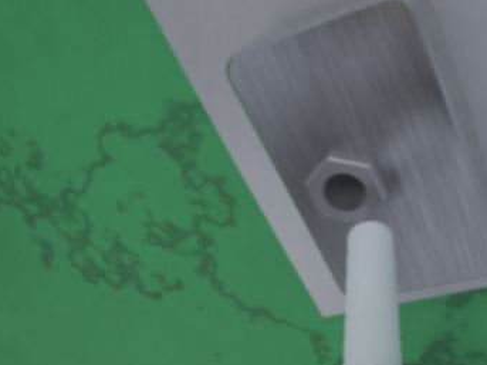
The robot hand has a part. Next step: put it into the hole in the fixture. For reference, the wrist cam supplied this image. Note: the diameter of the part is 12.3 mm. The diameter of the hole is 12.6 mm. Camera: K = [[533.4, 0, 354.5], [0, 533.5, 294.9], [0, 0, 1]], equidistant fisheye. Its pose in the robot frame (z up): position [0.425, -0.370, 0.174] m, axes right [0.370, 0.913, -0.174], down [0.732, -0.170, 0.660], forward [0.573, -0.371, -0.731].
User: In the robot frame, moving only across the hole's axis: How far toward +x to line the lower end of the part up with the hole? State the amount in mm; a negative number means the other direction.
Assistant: -10.3
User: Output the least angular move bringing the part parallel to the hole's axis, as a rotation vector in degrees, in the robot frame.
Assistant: [8, -6, 0]
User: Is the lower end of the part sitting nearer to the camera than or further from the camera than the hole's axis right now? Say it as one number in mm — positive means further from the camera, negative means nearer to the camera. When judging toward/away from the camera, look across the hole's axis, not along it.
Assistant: 4.8
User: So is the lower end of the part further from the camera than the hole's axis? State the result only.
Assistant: Yes
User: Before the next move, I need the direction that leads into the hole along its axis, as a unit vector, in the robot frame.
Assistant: [0.00, 0.00, -1.00]
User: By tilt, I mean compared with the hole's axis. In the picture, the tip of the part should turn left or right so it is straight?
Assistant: right
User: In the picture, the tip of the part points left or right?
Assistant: left
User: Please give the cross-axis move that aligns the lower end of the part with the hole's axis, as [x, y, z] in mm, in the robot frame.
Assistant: [-10.3, -5.8, 0.0]
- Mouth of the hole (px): (344, 192)
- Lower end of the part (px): (370, 239)
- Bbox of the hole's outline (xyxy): [322, 173, 366, 211]
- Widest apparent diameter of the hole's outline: 45 px
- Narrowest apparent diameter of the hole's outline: 37 px
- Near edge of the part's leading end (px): (376, 222)
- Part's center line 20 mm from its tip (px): (371, 291)
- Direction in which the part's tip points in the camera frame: [0.01, -0.70, 0.71]
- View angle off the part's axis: 39°
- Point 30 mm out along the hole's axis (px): (320, 257)
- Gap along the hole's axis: 10.9 mm
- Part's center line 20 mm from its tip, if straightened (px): (358, 287)
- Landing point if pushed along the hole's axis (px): (376, 217)
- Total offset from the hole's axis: 11.8 mm
